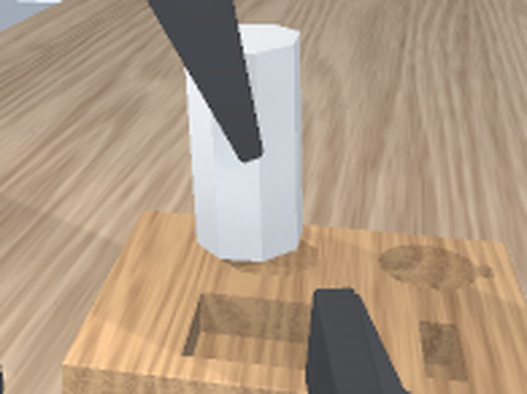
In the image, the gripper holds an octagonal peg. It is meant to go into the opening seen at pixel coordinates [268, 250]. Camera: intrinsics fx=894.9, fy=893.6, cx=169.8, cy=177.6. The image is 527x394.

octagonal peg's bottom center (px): x=250, y=236
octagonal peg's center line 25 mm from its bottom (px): x=246, y=149
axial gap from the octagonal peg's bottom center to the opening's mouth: 14.3 mm
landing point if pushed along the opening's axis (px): x=247, y=283
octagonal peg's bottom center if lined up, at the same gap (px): x=271, y=206
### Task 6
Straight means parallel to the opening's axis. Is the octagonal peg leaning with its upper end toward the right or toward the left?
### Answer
Its upper end is leaning toward the left.
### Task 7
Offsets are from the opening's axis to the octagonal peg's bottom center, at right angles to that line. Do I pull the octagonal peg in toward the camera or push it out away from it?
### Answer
Push it out away from the camera, 20.8 mm.
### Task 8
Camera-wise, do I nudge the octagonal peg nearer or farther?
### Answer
farther
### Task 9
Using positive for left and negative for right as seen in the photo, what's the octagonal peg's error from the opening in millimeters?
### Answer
+5.3 mm
